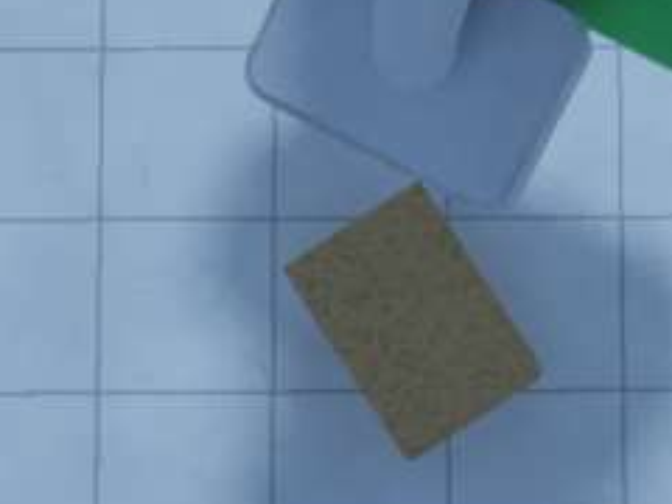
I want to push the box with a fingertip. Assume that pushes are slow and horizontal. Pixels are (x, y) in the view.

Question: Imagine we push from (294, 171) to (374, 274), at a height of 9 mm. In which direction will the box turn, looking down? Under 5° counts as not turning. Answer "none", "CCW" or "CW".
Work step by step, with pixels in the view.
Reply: In the view, it goes mostly down.
The center of mass is at (415, 325). Projected to the push's height, it's at (417, 329).
The push's line passes through the center of mass.
Pushing down, through the center of mass, slides it with almost no turn.
Answer: none
